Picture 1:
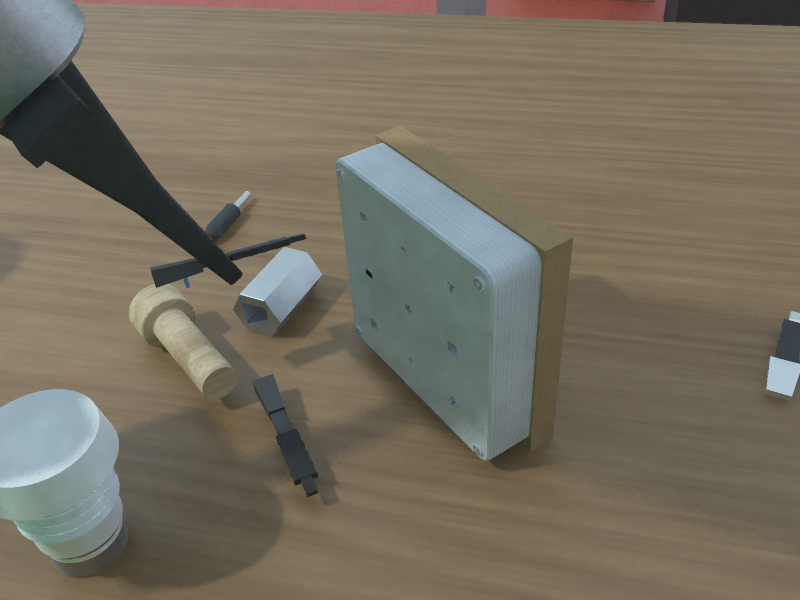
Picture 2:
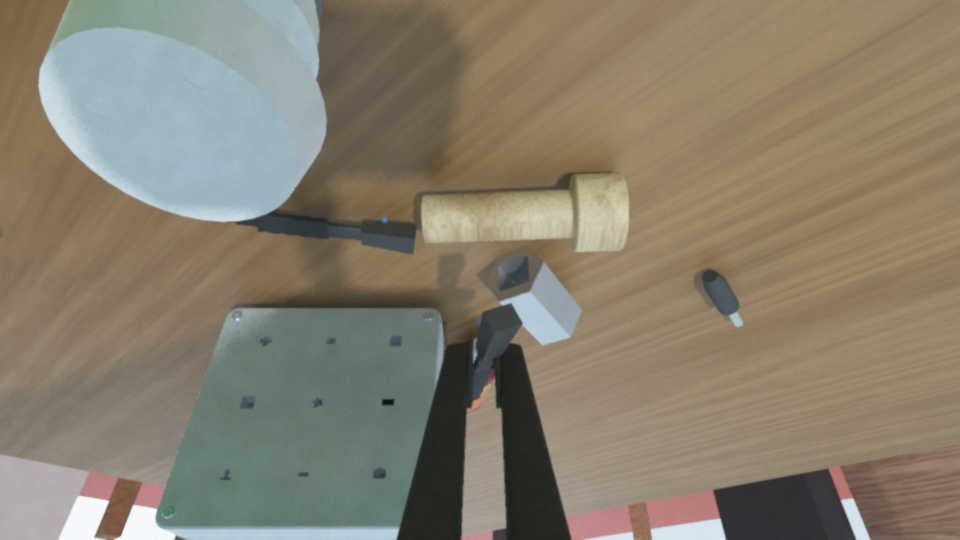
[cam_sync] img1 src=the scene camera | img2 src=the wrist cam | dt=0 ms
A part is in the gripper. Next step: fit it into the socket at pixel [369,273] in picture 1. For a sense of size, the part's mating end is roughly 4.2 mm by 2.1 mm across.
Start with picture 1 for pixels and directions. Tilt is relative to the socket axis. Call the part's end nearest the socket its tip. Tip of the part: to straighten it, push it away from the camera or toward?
Away

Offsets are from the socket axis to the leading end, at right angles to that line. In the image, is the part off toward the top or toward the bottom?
Top

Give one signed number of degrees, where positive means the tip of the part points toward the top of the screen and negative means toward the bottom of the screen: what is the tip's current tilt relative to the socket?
-7

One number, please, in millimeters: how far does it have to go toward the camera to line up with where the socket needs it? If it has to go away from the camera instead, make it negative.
+19.2 mm

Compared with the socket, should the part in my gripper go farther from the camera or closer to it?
It should go closer to the camera.

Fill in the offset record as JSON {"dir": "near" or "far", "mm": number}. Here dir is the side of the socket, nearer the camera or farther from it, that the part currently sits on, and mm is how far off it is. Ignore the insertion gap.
{"dir": "far", "mm": 19.2}
